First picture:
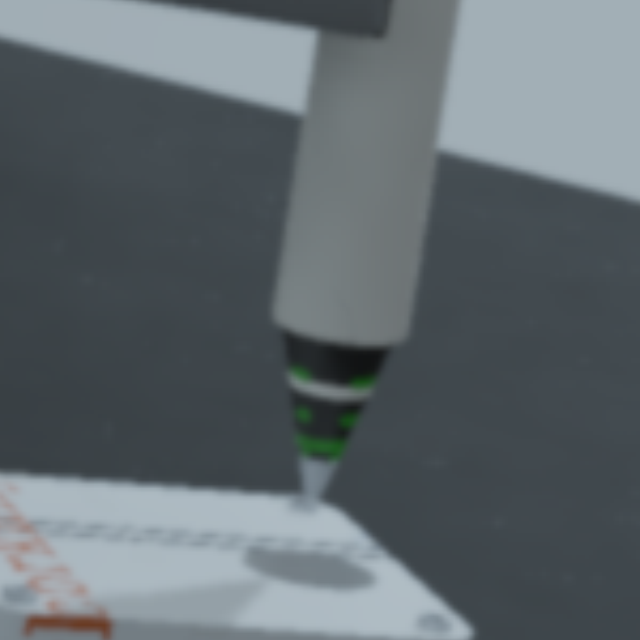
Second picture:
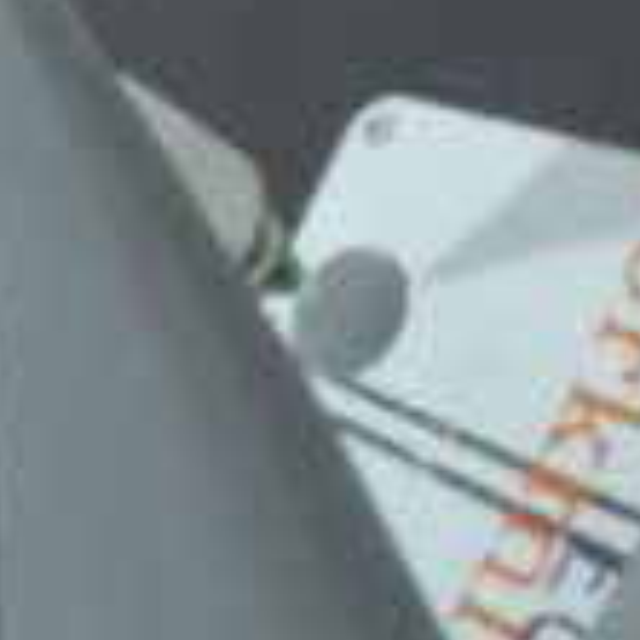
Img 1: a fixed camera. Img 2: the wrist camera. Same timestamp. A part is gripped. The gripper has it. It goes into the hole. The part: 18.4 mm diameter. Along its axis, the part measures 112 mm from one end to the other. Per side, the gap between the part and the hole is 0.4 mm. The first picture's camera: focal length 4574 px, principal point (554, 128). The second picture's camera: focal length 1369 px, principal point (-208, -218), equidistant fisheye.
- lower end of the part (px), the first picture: (312, 499)
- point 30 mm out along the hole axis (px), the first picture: (346, 356)
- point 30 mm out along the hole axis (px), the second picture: (205, 236)
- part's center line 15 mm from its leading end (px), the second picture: (244, 251)
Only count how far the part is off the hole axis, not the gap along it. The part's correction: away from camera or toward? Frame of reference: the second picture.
Away from the camera.
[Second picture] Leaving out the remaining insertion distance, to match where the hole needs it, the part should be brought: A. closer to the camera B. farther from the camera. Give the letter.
B
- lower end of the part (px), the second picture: (312, 293)
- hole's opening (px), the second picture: (348, 312)
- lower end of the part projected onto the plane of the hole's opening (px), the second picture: (355, 315)
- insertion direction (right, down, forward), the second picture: [0.79, 0.52, 0.32]
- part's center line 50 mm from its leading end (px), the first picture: (368, 143)
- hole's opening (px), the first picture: (309, 568)
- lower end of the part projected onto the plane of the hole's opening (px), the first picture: (299, 568)
